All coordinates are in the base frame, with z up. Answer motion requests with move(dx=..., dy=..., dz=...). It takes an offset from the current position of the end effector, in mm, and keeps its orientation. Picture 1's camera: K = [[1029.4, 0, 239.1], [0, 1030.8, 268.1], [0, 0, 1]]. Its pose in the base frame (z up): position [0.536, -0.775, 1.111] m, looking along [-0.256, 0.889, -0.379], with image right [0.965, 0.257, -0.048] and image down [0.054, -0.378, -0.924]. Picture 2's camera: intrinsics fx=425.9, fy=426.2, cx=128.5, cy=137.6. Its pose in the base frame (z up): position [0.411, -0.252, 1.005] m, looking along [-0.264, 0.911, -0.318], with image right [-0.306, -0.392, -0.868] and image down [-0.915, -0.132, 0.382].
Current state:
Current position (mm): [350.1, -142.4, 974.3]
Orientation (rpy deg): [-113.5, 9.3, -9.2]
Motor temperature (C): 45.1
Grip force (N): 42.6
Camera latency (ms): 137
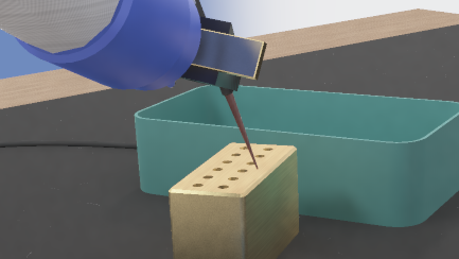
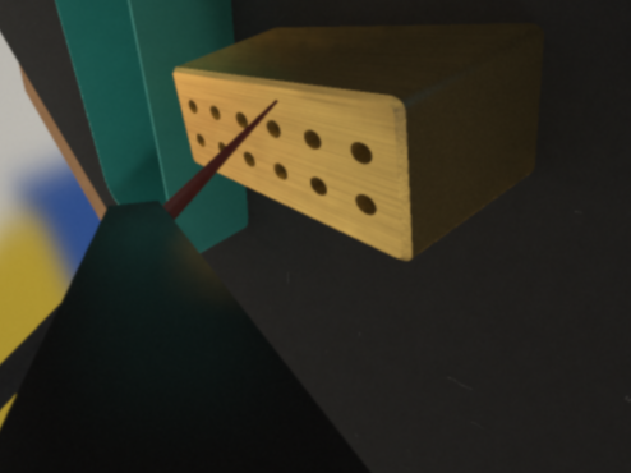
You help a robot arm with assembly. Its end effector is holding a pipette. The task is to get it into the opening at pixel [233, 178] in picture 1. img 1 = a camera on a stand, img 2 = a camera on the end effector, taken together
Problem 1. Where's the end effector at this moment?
[350.1, -142.4, 974.3]

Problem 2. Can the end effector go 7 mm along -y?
move(dx=0.0, dy=-7.0, dz=0.0)
